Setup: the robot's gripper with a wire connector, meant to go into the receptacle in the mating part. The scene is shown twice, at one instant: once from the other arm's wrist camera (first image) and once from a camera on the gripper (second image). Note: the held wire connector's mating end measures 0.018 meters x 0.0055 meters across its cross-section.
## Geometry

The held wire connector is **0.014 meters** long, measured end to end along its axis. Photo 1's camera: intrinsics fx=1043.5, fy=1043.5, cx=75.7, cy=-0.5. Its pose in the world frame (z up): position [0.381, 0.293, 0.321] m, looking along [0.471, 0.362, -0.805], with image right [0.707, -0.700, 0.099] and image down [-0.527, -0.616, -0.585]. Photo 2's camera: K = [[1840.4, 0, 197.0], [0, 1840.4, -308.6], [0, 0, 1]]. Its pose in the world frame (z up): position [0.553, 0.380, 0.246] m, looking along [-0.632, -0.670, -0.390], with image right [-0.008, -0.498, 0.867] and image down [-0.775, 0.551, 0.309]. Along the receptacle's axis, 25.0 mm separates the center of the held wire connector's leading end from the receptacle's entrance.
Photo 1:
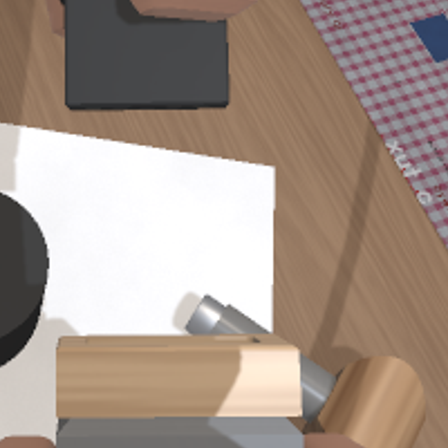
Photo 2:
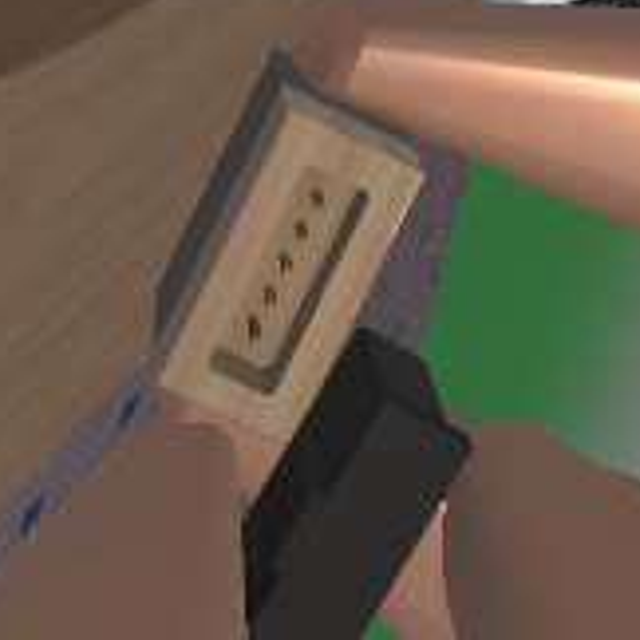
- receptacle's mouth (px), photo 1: (172, 340)
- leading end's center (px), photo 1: (147, 107)
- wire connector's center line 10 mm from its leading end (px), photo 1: (145, 19)
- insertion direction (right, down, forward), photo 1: [0.01, 0.98, -0.21]
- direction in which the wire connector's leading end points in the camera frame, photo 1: [0.01, 0.98, -0.20]
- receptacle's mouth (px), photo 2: (288, 280)
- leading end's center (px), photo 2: (326, 456)
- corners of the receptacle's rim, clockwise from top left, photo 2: (305, 161), (372, 193), (271, 399), (204, 366)
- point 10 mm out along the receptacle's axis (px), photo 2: (295, 327)
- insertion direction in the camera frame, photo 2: [0.00, -0.03, 1.00]
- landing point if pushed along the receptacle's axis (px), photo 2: (303, 318)
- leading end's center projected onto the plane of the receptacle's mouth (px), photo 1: (152, 343)

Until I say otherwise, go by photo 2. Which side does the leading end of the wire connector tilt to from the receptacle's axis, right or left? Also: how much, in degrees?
0°

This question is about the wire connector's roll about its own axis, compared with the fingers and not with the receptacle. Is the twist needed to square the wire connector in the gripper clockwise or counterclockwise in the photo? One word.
counterclockwise

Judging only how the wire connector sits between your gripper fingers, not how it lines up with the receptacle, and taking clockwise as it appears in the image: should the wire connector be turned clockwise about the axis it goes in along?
No

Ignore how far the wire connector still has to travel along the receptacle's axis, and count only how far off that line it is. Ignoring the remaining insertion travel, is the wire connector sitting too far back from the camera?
Yes.

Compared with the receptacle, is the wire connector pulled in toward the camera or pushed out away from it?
Pushed out

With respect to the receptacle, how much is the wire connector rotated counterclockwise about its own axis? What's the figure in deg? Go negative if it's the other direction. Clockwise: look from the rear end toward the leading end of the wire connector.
-4

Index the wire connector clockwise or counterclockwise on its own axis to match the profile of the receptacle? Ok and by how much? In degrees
4° counterclockwise

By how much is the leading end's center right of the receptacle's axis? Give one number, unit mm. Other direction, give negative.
0.7

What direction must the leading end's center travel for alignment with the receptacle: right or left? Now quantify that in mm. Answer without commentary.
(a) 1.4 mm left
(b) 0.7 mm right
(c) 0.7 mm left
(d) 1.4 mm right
c
